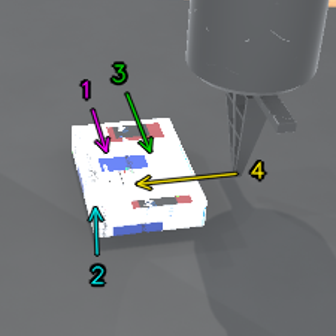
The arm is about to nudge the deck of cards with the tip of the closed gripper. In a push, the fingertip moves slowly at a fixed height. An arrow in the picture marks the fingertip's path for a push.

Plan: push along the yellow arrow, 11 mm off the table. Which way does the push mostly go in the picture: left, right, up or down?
left

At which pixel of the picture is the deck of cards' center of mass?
[134, 173]

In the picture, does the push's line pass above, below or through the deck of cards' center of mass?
Below it

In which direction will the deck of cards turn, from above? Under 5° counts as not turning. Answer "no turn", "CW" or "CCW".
CW
